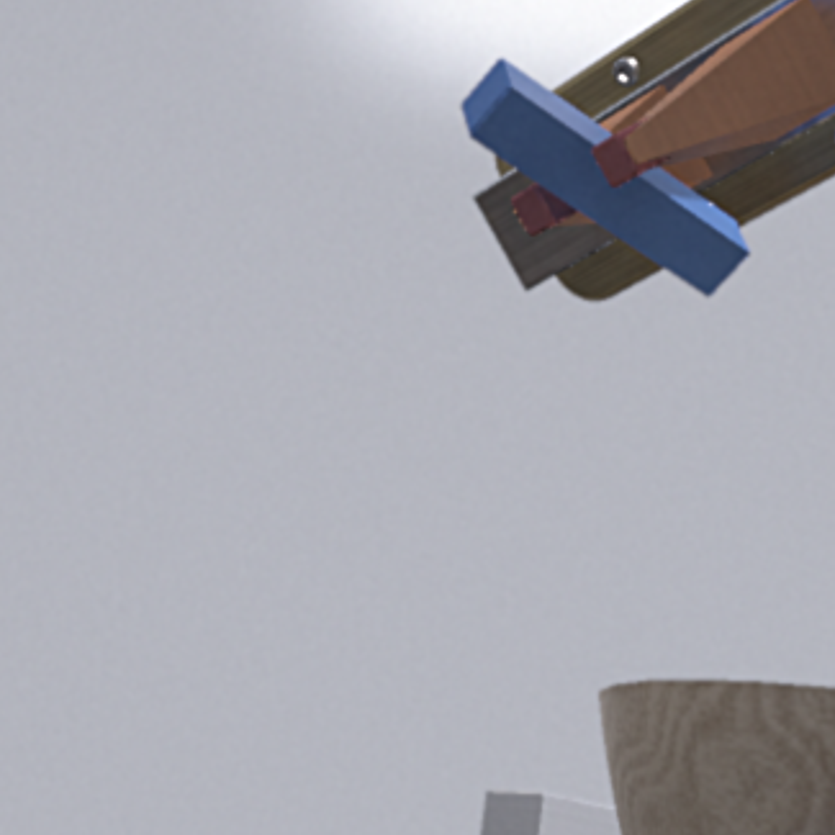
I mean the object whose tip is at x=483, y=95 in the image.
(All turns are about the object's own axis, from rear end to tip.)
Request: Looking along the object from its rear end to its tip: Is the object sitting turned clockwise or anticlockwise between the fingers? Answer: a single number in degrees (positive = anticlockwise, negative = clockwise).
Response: -28
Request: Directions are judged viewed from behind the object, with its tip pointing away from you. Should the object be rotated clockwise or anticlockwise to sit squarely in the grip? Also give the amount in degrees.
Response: 28 deg anticlockwise
